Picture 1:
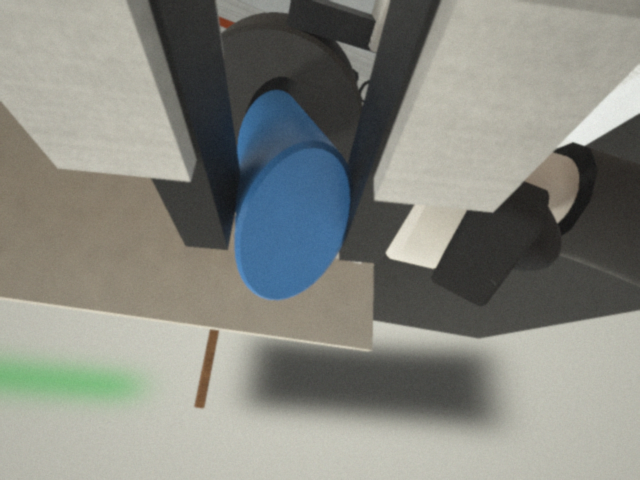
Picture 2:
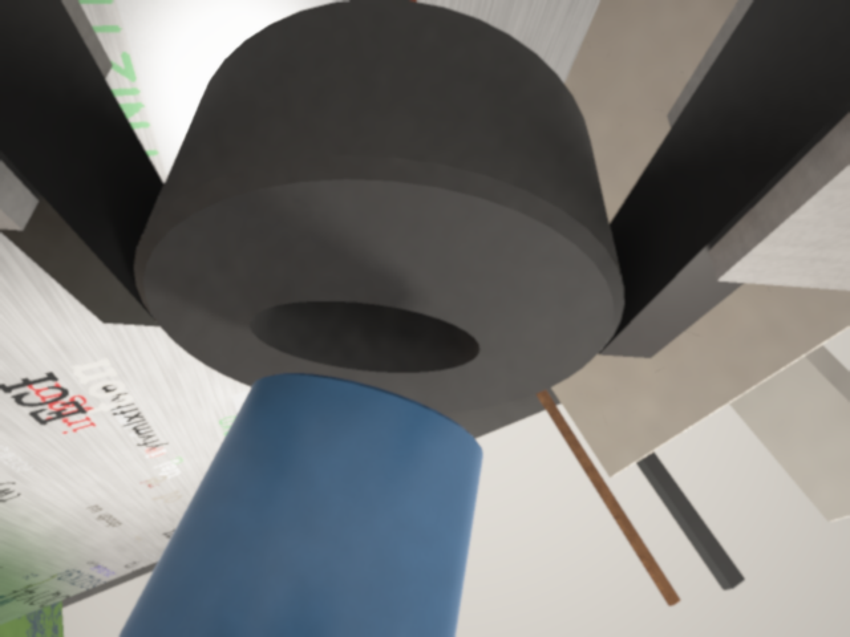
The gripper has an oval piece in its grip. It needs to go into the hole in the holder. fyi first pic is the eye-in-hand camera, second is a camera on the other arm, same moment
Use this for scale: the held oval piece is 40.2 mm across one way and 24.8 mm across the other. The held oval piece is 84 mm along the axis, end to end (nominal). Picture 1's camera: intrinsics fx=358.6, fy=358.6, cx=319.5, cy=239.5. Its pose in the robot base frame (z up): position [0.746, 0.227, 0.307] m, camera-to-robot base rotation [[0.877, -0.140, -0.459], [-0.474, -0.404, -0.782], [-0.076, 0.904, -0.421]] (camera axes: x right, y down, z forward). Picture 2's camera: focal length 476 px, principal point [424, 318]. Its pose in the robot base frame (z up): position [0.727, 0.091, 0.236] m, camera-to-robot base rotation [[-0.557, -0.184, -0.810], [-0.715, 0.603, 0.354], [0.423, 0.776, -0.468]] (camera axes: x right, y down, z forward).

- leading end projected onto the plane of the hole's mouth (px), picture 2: [375, 343]
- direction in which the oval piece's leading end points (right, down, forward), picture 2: [0.22, -0.75, 0.63]
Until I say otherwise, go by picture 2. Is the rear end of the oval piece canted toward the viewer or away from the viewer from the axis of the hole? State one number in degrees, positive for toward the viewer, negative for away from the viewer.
8
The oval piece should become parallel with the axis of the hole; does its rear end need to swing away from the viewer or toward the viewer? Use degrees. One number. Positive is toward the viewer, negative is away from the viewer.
-8
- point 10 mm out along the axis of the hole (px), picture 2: [363, 393]
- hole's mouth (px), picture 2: [368, 341]
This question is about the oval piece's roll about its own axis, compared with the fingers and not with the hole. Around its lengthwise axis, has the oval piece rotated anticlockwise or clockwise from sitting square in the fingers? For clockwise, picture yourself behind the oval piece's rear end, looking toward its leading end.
clockwise
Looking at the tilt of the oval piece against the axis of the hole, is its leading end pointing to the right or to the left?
right
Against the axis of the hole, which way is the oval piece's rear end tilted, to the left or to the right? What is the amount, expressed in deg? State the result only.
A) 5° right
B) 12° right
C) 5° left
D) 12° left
D
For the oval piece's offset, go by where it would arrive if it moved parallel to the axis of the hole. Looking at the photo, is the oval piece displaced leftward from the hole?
No
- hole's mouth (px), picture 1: [274, 123]
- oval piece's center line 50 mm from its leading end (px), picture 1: [280, 179]
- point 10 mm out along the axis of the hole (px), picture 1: [271, 132]
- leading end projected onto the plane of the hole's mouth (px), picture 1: [272, 126]
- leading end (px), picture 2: [369, 419]
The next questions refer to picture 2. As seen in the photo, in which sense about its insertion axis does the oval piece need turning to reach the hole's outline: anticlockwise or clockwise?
clockwise
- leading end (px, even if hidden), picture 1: [269, 139]
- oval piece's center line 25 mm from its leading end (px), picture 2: [315, 580]
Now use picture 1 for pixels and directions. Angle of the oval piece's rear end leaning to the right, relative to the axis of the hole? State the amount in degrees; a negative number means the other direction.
7
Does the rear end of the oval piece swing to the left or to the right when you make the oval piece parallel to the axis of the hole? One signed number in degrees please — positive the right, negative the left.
-7
